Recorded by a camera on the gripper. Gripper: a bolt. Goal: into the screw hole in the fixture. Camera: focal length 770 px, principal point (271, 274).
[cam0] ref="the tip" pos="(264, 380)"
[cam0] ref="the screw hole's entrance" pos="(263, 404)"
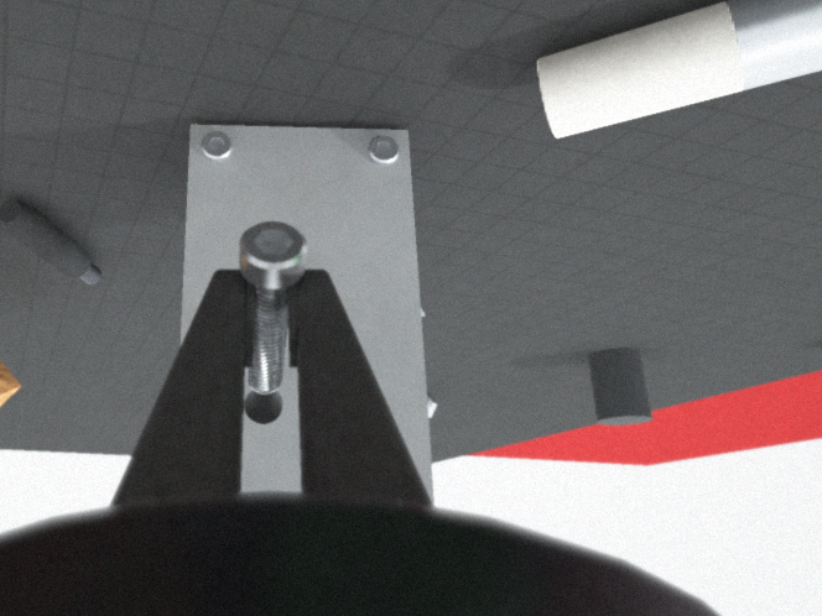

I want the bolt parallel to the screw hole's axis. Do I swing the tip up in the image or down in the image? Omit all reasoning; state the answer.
Up
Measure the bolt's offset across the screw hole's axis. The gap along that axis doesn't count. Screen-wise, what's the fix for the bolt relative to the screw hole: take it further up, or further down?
Take it further down on the screen.
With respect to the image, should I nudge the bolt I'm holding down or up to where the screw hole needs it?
down
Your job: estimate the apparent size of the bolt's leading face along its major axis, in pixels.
34 px
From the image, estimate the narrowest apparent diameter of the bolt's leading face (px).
29 px
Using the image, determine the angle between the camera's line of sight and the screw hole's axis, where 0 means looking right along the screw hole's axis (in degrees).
12 degrees
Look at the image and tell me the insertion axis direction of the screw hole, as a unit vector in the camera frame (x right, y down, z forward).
[-0.04, 0.36, 0.93]
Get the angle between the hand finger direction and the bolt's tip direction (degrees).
78 degrees
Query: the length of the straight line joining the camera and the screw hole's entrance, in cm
13.7 cm
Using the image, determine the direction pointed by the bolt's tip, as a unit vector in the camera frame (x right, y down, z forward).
[-0.04, 0.68, 0.74]
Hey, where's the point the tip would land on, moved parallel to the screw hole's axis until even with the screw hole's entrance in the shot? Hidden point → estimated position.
(263, 390)
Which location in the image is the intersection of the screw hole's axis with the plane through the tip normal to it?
(264, 395)
